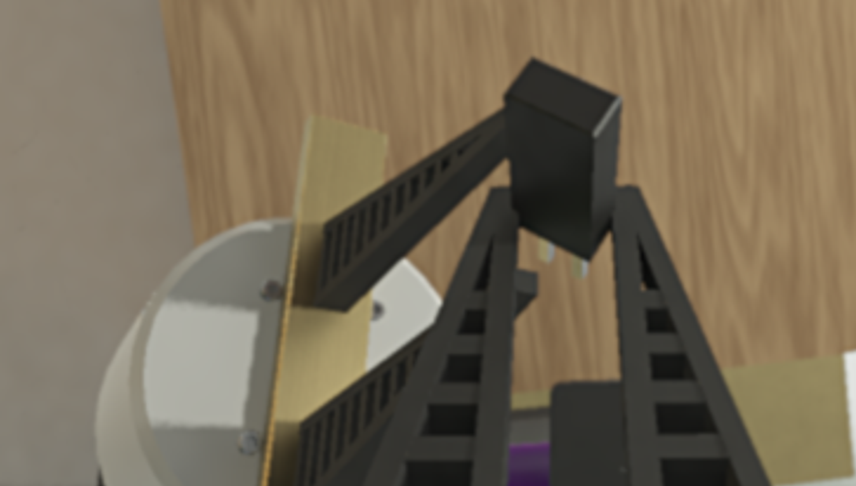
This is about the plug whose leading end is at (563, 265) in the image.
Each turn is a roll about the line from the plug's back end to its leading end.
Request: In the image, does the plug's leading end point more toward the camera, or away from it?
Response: away
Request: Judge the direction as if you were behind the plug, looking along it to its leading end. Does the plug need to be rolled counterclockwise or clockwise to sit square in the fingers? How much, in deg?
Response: counterclockwise, 30°
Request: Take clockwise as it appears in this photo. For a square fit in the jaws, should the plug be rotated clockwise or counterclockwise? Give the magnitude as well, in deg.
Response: counterclockwise, 30°
